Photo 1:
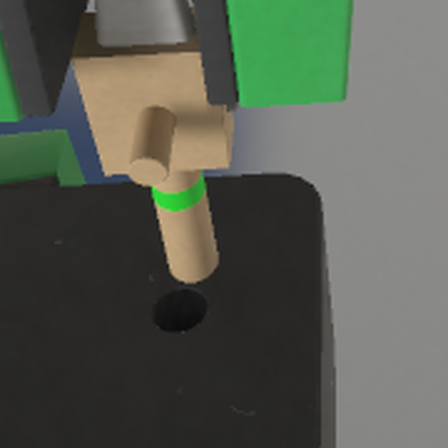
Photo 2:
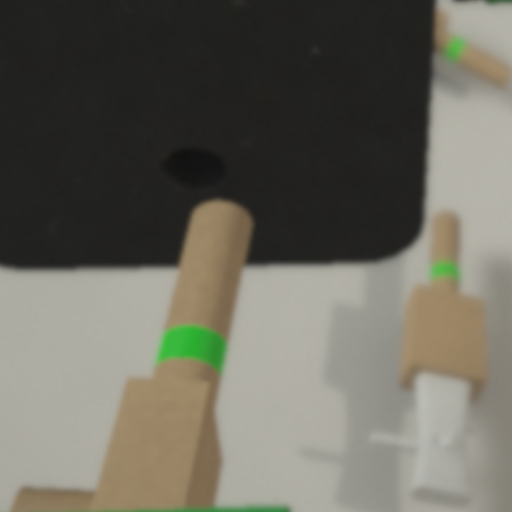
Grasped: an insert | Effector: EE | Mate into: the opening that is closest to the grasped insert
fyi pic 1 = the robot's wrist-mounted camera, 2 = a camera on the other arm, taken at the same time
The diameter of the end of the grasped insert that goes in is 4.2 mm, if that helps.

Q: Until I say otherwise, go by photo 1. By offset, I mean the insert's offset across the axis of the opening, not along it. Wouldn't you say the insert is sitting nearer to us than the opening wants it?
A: No

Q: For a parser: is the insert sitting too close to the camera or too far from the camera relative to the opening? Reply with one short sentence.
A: It is too far from the camera.

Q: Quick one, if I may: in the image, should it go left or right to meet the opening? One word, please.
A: left

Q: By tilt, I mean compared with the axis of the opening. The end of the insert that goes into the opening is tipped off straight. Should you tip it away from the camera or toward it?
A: toward

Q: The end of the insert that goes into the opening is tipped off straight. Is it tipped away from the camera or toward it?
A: away
